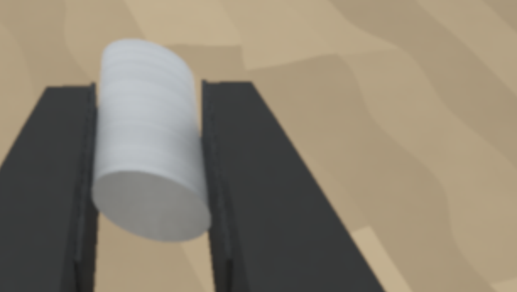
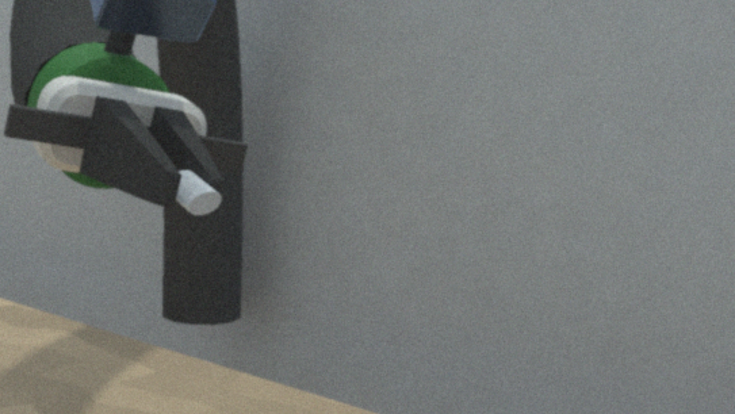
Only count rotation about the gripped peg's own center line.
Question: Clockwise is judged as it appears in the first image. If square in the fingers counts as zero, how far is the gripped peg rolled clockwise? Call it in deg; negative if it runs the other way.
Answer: 30

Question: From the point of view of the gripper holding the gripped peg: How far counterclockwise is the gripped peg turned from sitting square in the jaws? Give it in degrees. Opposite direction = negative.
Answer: -30

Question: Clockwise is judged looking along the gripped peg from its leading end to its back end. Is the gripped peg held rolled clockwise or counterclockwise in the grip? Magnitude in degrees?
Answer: 30 deg counterclockwise

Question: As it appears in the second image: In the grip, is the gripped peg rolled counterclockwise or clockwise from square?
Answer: counterclockwise

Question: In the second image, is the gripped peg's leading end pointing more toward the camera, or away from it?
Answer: toward
